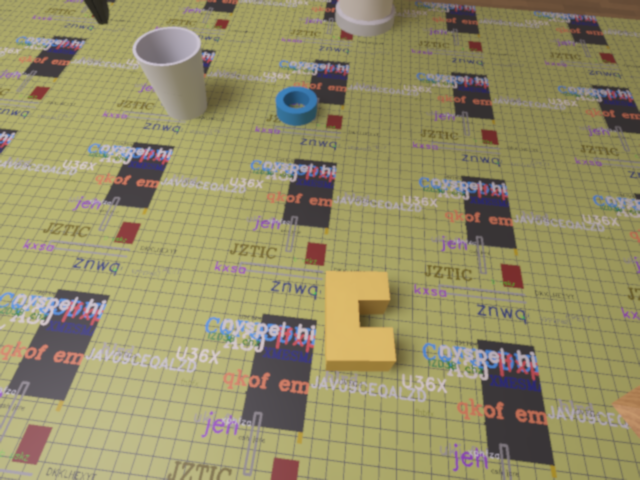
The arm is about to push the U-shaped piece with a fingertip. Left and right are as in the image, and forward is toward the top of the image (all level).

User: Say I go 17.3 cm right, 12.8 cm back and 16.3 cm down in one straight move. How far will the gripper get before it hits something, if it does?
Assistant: About 25.8 cm
